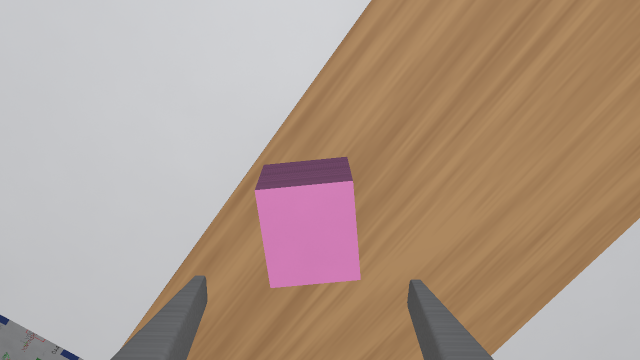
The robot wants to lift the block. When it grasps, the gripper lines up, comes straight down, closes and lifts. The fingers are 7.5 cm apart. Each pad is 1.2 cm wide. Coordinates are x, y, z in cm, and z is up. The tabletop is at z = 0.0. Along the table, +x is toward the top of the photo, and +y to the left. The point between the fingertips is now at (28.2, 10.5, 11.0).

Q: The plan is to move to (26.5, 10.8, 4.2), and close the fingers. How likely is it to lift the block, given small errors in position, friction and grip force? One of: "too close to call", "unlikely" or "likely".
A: too close to call
